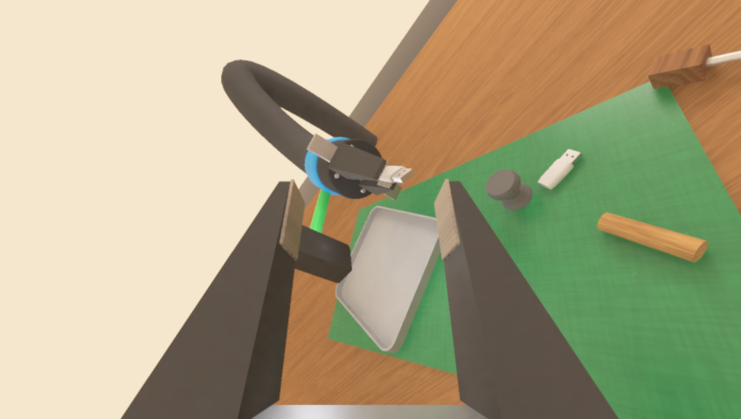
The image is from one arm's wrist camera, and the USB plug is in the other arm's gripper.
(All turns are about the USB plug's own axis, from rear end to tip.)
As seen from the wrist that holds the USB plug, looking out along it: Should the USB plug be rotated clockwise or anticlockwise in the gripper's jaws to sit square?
Clockwise
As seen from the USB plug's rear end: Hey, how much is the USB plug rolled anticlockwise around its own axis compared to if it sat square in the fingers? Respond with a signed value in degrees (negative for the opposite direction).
28
